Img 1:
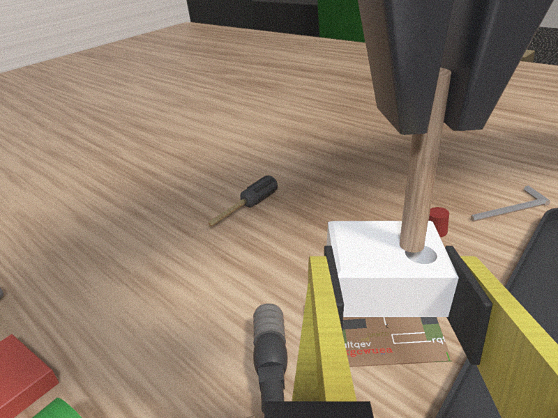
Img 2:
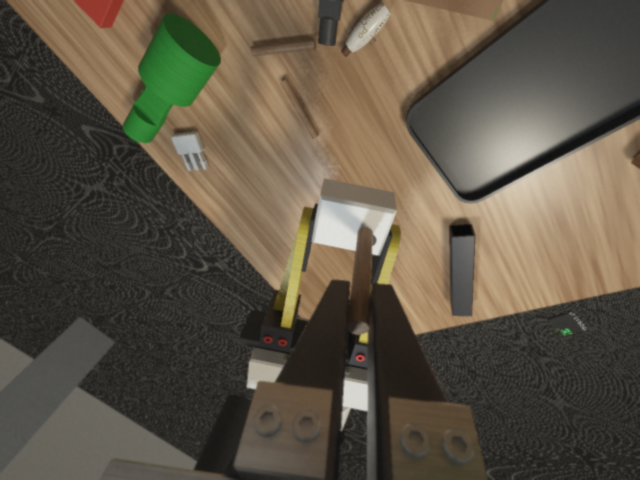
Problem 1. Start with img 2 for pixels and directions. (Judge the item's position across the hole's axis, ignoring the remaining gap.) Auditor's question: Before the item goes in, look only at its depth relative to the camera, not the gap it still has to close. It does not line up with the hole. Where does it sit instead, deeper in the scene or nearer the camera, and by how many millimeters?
Nearer the camera, 4.1 mm
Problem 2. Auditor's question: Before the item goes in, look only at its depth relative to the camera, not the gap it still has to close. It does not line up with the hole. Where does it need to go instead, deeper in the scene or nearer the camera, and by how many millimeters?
Deeper in the scene, 4.1 mm
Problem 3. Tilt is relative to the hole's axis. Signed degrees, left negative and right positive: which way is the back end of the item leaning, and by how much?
-2°
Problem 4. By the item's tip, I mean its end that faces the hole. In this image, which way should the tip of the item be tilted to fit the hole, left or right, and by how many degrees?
Left, 2 degrees
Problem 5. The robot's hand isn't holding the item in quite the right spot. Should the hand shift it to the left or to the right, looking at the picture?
It should shift it to the right.
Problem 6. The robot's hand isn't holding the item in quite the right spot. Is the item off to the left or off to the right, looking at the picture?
It's off to the left.
